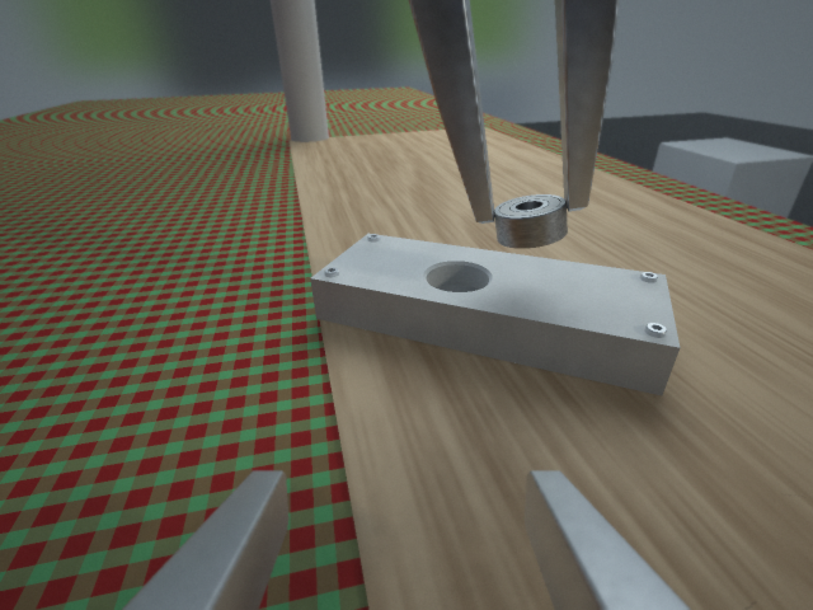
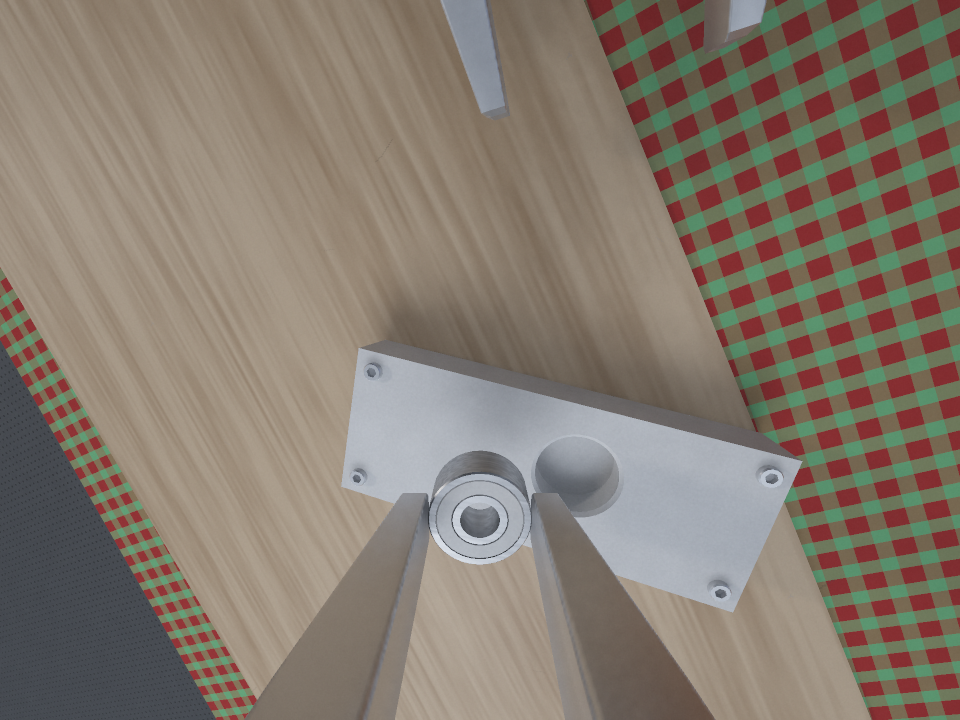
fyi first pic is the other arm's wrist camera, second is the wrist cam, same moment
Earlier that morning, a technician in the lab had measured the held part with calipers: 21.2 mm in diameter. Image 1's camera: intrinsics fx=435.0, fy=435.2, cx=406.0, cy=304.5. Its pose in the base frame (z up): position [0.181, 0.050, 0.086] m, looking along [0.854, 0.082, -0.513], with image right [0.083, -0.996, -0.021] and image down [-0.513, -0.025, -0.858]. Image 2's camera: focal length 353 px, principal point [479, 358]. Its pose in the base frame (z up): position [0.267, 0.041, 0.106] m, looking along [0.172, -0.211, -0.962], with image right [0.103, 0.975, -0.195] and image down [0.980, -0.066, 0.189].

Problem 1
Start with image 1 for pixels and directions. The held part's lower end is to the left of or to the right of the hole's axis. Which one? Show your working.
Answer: Leading end at [531, 234], hole at [457, 275]
Gap along the axis ≈ 17.5 mm
Pushed straight in, it lands at [524, 284]
Its miss has a component of 67.7 px to the right
Scale that way ≈ 3.0 px/mm
Offset = 67.7 / 3.0 = 22.6 mm
So: Right
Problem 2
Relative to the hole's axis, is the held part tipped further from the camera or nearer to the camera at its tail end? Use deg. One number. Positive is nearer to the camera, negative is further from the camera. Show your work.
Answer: Leading end at [531, 234]
10 mm back along its center line: [528, 203]
If it were straight, that would be at [535, 203]
The difference has a component of 0.1 px further from the camera
At about 1.05 px/mm, that's 0.1 / 1.05 = 0.1 mm
Its tail end leans asin(0.1 / 10) = 1° that way, so its leading end points nearer to the camera
So: -1
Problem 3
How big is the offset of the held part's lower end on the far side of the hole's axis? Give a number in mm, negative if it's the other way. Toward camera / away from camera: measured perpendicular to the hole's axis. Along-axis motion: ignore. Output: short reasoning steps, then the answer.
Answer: Image 1: leading end at [531, 234], hole at [457, 275]
Image 2: leading end at [479, 493], hole at [576, 476]
Let g be the gap along the axis, d the offset away from image 1's camera, and s the offset to the right in image 1
s ≈ 22.6 mm
In image 1 it looks 13.5 mm out along the axis: 0.89 g + 0.45 d - 0.04 s = 13.5
In image 2 it looks 2.5 mm out along the axis: 0.49 g + 0.86 d - 0.16 s = 2.5
Solving: g = 17.7 mm, d = -3.0 mm
So: -3.0
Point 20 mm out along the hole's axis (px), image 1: [460, 220]
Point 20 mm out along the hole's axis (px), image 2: [582, 525]
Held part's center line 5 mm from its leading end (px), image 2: [479, 507]
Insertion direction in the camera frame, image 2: [0.19, -0.19, 0.96]
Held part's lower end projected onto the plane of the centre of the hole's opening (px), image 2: [492, 458]
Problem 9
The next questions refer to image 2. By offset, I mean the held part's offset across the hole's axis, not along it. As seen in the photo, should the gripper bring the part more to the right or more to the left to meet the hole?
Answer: It should bring it more to the right.
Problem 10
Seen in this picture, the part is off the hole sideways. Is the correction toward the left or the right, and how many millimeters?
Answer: Toward the right, 22.7 mm
